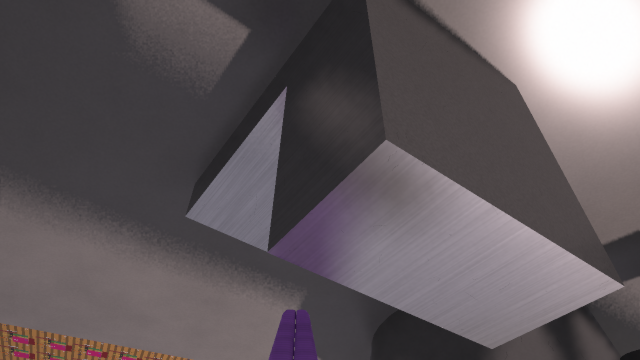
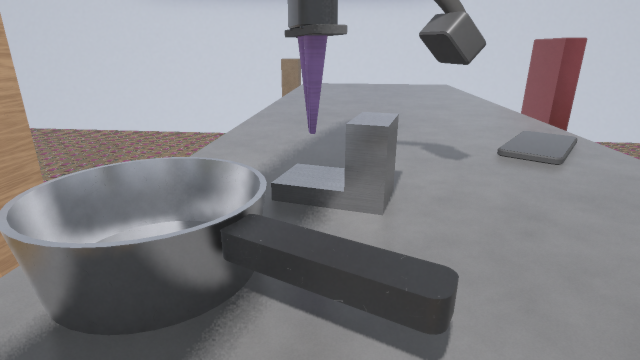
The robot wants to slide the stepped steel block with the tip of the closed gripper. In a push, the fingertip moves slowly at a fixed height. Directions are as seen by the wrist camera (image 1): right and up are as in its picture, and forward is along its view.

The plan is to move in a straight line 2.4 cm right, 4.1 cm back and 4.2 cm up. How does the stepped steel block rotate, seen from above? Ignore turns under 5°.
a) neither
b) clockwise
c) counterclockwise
b

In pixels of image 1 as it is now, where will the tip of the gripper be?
(423, 140)

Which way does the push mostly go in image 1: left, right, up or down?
up

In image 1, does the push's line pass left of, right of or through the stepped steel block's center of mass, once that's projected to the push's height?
Left of it
